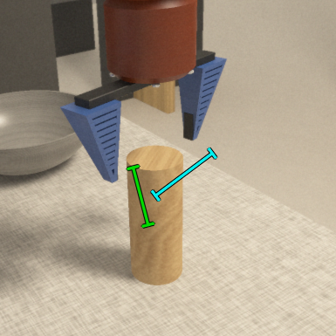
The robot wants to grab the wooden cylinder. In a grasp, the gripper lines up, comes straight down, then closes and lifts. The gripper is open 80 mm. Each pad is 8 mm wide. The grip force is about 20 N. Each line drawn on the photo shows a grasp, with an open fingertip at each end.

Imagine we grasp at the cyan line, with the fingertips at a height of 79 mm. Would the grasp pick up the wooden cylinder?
No
